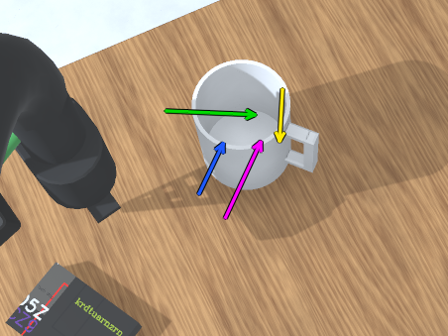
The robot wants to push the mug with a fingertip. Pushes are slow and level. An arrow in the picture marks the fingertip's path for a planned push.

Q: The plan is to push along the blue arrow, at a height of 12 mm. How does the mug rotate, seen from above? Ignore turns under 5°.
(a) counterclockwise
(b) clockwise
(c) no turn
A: b

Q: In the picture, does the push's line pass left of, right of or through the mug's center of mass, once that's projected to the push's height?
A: Left of it

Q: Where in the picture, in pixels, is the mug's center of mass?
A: (250, 132)
